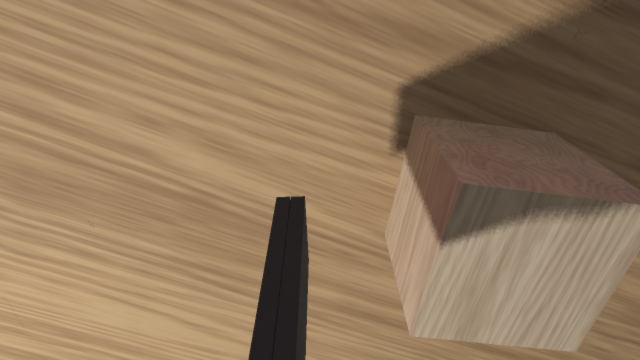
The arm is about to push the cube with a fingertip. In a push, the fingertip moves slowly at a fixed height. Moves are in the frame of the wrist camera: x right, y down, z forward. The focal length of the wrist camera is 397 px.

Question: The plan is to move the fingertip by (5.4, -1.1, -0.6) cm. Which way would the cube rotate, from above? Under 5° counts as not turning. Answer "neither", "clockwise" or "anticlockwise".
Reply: clockwise

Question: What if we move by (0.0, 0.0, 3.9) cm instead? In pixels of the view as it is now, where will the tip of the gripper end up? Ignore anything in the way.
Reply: (300, 216)

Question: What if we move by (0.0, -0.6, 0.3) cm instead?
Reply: (294, 208)

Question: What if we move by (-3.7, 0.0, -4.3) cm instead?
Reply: (94, 254)
